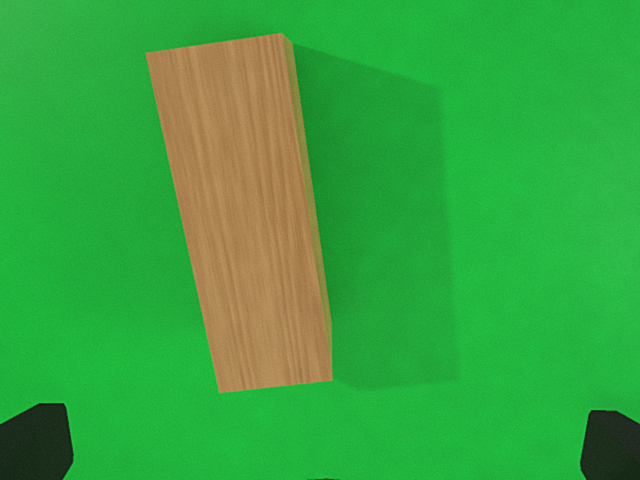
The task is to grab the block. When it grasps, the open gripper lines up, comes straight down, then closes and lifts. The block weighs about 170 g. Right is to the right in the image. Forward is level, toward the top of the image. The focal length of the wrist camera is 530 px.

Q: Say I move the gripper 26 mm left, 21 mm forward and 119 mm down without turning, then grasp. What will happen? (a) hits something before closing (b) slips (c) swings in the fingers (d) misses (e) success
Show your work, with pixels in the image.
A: Open fingertips: (134, 202) and (392, 204)
Their height above the table: 17 mm
Way in: clear.
The fingers overlap it by 33 mm from their tips.
Width at the pads: 46 mm
Once gripped, the pads press on it about 5° from head-on.
Weight: about 170 g
Center of mass: (256, 213), 2 mm horizontally from the middle of where it's gripped
The pads can hold that.
Answer: e
